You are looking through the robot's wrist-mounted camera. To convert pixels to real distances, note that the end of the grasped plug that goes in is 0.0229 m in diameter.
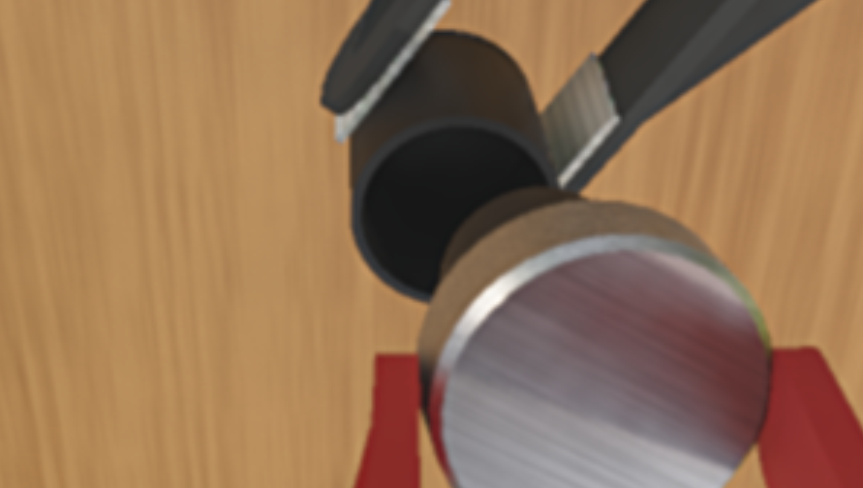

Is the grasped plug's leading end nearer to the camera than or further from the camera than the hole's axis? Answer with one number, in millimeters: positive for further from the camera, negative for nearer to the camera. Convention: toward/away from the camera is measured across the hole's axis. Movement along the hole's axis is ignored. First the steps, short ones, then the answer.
Leading end at (534, 277), hole at (457, 214)
Gap along the axis ≈ 23.2 mm
Pushed straight in, it lands at (512, 182)
Its miss has a component of 21.4 px nearer to the camera
Scale that way ≈ 7.29 px/mm
Offset = 21.4 / 7.29 = 2.9 mm
Answer: -2.9

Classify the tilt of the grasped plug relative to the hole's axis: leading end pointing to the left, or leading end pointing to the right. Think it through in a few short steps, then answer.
Leading end at (534, 277)
20 mm back along its center line: (584, 364)
If it were straight, that would be at (559, 382)
The difference has a component of 27.8 px to the right
At about 10.63 px/mm, that's 27.8 / 10.63 = 2.6 mm
Its back end leans asin(2.6 / 20) = 7° that way, so its leading end points to the left
Answer: Left

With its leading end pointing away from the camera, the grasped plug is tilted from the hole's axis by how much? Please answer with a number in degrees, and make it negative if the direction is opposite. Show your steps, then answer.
If it were straight, the grasped plug would be seen about 31° from end-on
It's seen about 28° from end-on
Its back end leans 31 - 28 = 3° nearer to the camera, so its leading end points further from the camera
Answer: 3

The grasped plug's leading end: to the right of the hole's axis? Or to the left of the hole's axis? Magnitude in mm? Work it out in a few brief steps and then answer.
Leading end at (534, 277), hole at (457, 214)
Gap along the axis ≈ 23.2 mm
Pushed straight in, it lands at (512, 182)
Its miss has a component of 59.9 px to the right
Scale that way ≈ 8.2 px/mm
Offset = 59.9 / 8.2 = 7.3 mm
Answer: Right, 7.3 mm

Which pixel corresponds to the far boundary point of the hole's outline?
(474, 296)

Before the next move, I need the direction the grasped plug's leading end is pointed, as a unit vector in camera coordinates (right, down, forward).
[-0.18, -0.36, 0.92]
